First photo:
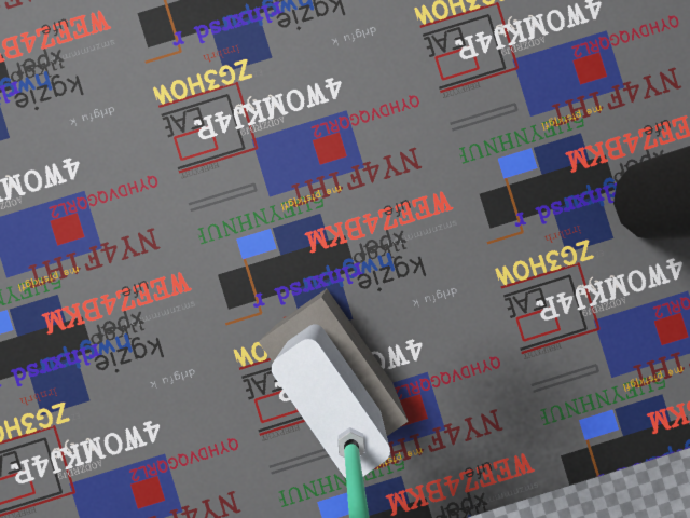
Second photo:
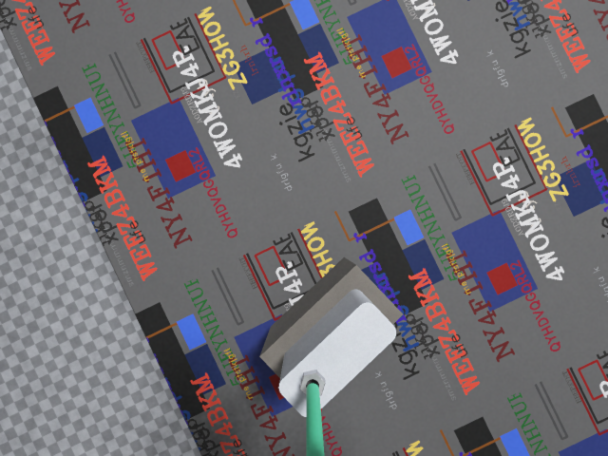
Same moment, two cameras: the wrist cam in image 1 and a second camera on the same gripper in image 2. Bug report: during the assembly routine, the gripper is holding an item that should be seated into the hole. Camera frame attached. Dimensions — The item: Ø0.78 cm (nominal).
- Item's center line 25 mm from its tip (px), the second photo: (313, 413)
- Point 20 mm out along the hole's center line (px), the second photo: (313, 401)
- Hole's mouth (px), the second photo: (312, 385)
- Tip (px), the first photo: (351, 451)
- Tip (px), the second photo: (312, 389)
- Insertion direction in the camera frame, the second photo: [0.00, 0.01, 1.00]
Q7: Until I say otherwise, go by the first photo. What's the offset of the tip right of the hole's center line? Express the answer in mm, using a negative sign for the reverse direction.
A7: 0
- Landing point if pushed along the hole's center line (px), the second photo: (312, 385)
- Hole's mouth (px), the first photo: (351, 446)
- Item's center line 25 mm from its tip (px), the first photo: (354, 478)
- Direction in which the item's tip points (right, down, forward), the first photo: [-0.04, 0.00, 1.00]
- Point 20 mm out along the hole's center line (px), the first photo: (352, 466)
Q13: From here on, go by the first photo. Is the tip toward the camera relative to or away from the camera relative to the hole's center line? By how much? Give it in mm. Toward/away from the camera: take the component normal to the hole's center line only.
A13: 0 mm
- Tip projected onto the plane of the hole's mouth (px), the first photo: (351, 446)
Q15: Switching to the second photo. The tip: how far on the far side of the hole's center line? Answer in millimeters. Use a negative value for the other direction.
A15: 0
